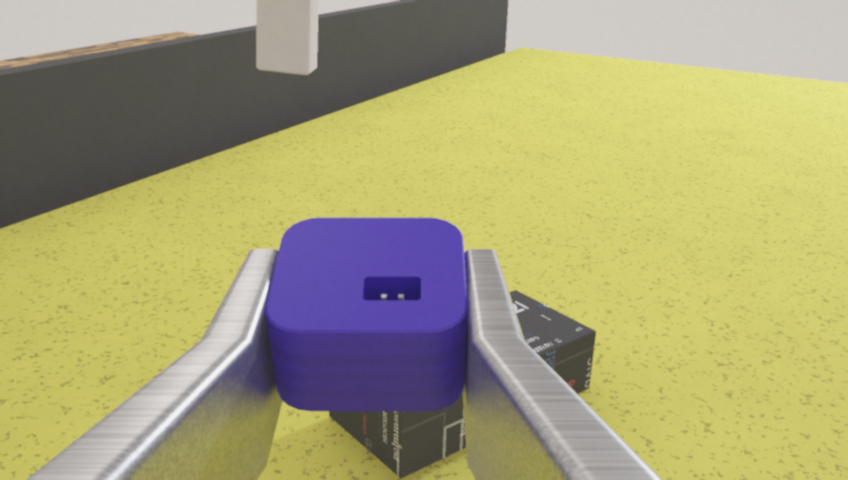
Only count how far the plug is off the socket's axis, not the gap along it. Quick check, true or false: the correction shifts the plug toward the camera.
True

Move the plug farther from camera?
No

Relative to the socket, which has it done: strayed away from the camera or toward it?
away

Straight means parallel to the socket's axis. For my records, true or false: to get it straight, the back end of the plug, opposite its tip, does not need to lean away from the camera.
True

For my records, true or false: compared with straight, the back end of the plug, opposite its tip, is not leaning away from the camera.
False

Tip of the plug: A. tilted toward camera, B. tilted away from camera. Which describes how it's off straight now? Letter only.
A

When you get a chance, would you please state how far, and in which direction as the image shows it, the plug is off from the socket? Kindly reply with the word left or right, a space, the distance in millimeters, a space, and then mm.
left 13 mm

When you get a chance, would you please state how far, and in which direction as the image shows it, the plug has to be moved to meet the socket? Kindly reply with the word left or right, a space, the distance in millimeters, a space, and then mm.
right 13 mm

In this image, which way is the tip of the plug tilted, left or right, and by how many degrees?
Left, 6 degrees

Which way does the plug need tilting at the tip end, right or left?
Right
